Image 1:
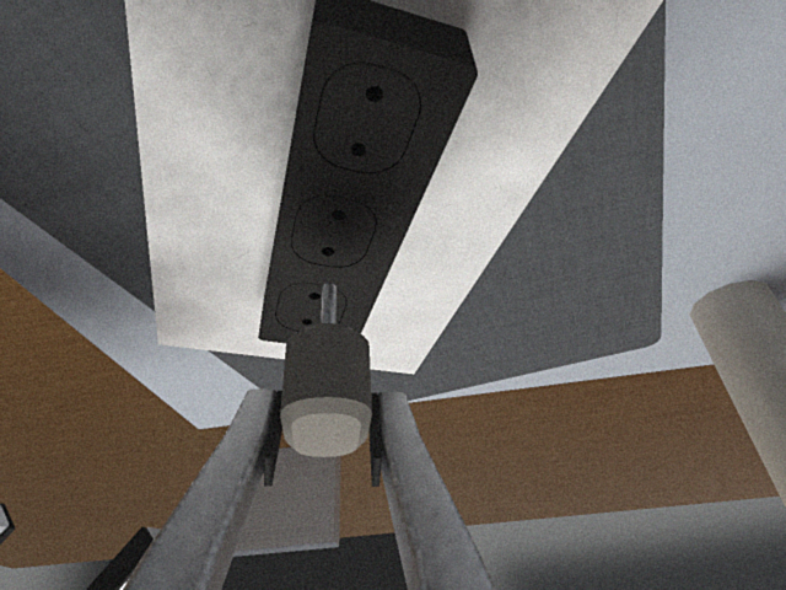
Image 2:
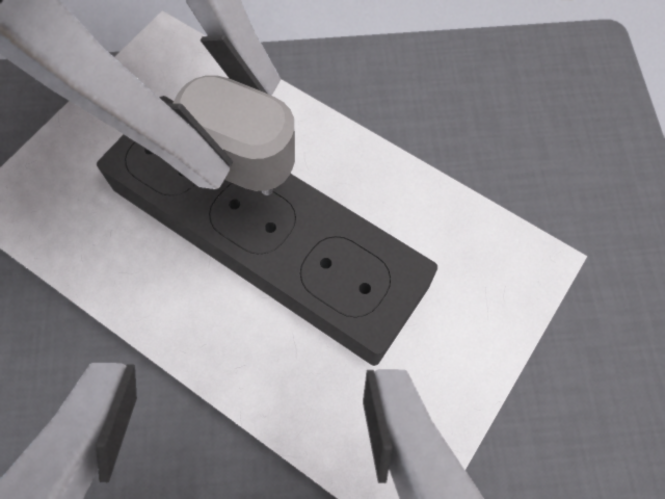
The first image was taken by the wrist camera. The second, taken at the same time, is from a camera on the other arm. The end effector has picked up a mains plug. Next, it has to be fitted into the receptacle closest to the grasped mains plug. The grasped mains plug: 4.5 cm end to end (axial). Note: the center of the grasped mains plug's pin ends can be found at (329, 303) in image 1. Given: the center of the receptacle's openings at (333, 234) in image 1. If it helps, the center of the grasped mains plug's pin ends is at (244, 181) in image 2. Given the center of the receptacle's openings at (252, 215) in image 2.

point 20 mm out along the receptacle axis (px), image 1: (331, 276)
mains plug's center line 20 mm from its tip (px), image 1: (327, 357)
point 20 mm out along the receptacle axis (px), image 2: (246, 193)
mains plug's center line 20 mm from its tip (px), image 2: (239, 152)
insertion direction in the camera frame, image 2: [0.00, 0.39, 0.92]
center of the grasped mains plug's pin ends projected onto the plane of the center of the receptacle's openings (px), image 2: (253, 217)
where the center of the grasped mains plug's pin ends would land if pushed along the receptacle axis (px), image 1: (332, 235)

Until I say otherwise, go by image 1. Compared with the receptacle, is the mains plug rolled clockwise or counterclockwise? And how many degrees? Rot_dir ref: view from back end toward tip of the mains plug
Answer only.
counterclockwise, 11 degrees

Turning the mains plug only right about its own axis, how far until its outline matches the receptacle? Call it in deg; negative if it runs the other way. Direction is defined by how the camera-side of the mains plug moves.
11

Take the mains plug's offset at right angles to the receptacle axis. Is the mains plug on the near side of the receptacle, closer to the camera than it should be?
No

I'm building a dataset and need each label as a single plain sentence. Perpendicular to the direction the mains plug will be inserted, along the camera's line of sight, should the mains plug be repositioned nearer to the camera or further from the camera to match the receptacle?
It should be repositioned nearer to the camera.

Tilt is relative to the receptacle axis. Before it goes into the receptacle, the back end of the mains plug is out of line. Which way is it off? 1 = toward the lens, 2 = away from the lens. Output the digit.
2

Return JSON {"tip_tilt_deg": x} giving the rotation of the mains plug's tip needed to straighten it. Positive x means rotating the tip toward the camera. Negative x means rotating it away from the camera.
{"tip_tilt_deg": -2}

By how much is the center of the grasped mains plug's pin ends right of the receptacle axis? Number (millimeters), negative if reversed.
-0.3

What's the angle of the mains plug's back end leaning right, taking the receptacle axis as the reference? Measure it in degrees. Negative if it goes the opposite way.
1

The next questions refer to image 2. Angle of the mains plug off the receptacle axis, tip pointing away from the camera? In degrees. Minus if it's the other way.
1
